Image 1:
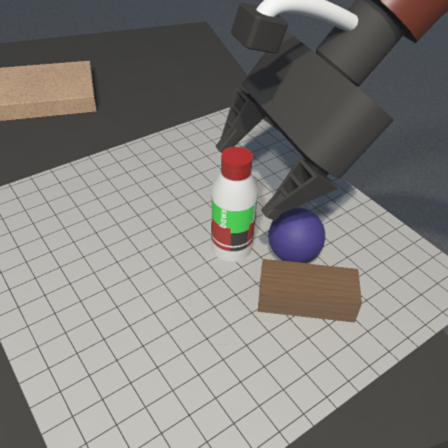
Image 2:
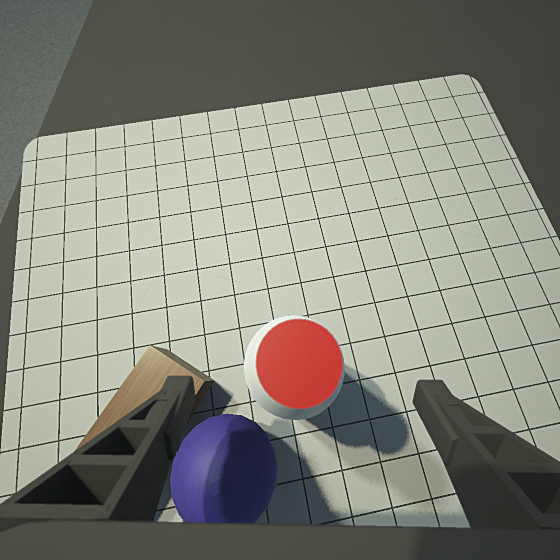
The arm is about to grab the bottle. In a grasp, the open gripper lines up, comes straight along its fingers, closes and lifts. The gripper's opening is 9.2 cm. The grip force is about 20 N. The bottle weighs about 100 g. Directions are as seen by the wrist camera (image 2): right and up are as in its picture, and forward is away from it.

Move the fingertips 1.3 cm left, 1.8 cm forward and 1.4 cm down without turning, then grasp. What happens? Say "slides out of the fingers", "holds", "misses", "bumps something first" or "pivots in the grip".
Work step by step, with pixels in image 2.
Open fingertips: (178, 402) and (370, 405)
Their height above the table: 6.0 cm
Way in: clear.
The fingers overlap it by 1.2 cm from their tips.
They meet a corner or a slope.
That's too steep for friction to hold.
Answer: slides out of the fingers
